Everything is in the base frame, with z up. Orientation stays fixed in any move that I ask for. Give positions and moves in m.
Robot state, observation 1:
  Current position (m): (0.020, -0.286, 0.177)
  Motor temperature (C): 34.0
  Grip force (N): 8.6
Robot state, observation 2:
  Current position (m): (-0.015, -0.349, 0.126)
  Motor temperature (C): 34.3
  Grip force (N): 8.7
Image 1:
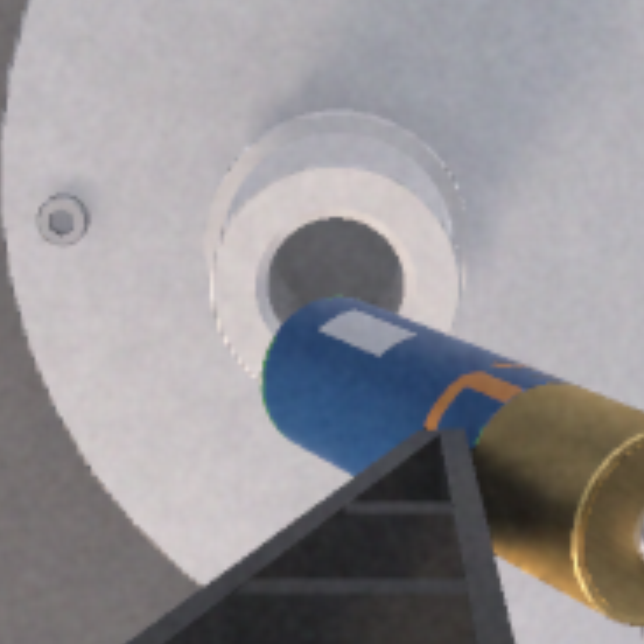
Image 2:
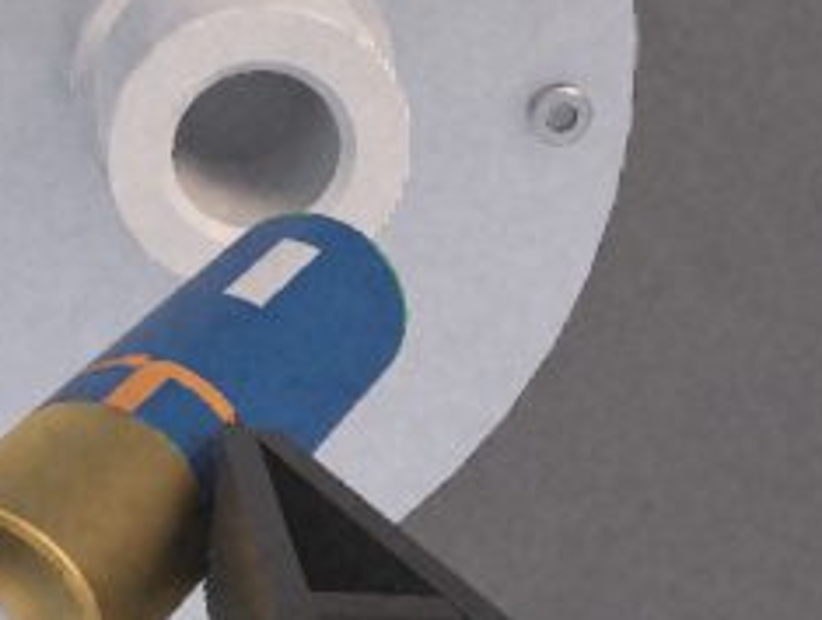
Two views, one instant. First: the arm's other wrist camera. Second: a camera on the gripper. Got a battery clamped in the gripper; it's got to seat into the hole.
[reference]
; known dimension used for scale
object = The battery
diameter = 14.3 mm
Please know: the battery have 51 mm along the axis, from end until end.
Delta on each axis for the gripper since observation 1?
(-0.035, -0.063, -0.051)
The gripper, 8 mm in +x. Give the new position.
(-0.007, -0.349, 0.126)
